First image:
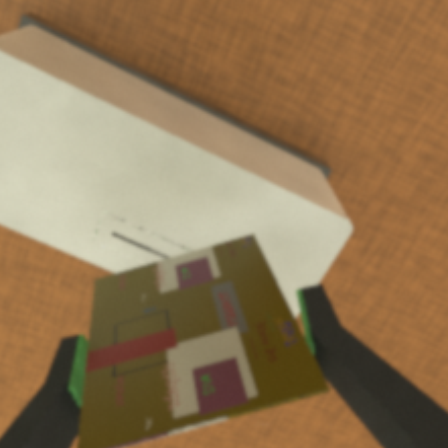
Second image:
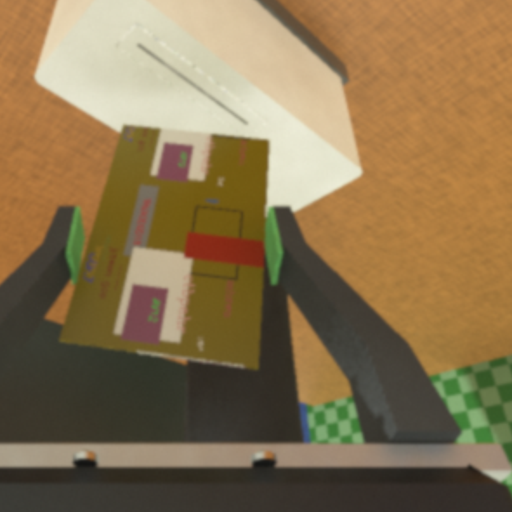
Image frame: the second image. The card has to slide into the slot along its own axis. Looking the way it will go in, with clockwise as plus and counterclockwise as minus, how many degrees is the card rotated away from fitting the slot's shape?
-41°
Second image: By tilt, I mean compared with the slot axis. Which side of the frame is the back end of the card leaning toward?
Left
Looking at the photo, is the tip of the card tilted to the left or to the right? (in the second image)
To the right.
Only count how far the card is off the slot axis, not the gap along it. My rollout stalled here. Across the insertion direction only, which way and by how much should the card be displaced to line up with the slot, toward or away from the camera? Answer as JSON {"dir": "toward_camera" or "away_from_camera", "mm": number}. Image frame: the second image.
{"dir": "toward_camera", "mm": 9.3}
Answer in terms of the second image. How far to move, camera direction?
9.3 mm toward the camera.
